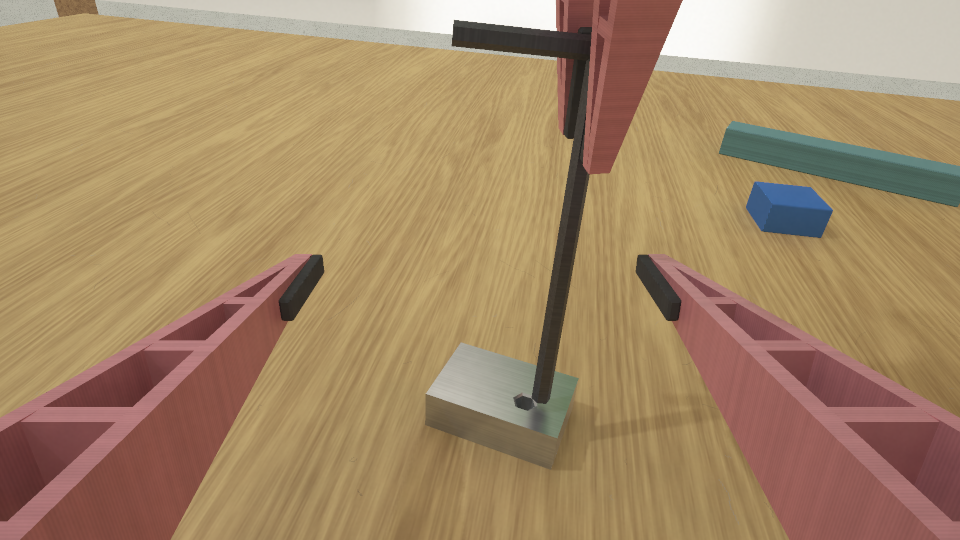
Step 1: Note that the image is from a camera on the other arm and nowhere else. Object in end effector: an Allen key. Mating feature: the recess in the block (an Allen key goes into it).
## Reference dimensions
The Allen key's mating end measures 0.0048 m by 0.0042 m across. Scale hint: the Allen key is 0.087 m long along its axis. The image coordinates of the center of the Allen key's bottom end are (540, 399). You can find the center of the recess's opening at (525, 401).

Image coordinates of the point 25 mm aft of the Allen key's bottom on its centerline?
(555, 313)

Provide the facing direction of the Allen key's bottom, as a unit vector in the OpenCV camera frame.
[-0.10, 0.92, 0.38]

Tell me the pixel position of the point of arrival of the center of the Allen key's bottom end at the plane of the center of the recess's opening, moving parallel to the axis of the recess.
(539, 406)

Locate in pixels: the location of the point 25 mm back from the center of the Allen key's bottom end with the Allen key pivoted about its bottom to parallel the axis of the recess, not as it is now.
(553, 321)

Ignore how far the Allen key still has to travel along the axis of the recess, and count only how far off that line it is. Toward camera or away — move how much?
1 mm away from the camera.

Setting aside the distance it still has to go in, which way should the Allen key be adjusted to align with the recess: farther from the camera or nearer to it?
Farther

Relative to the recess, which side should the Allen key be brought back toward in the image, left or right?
Left

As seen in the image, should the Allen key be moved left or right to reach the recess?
Left

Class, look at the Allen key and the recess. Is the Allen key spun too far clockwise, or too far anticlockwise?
anticlockwise

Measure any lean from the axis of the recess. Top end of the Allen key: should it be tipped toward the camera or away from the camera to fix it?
toward
